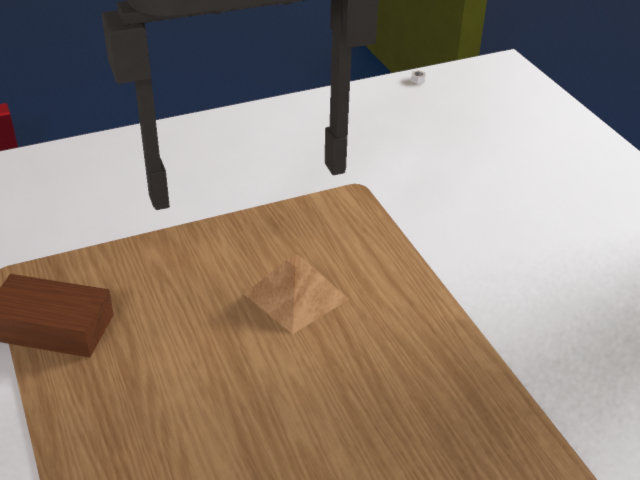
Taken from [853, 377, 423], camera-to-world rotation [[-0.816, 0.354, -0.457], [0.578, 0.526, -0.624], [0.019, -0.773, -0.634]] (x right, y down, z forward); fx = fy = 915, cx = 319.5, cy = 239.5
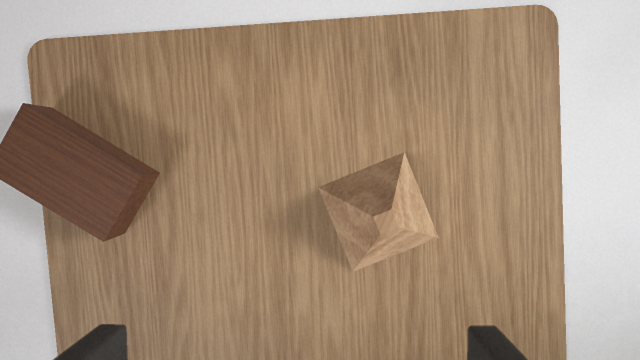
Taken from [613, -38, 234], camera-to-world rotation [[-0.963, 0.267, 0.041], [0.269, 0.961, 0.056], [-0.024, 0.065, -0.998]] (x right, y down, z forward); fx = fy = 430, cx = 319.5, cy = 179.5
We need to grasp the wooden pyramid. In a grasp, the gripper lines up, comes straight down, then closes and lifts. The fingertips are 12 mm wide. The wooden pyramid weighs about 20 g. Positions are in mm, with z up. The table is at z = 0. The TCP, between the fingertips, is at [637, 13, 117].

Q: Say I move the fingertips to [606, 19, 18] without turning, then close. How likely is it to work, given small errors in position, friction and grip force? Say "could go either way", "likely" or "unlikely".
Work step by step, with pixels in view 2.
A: Open fingertips: [279, 256] and [467, 256]
Their height above the table: 18 mm
Way in: clear.
The fingers overlap it by 4 mm from their tips.
They meet a corner or a slope.
That's too steep for friction to hold.
Answer: unlikely

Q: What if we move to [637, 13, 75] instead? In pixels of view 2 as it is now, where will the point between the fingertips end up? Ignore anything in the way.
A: [304, 299]
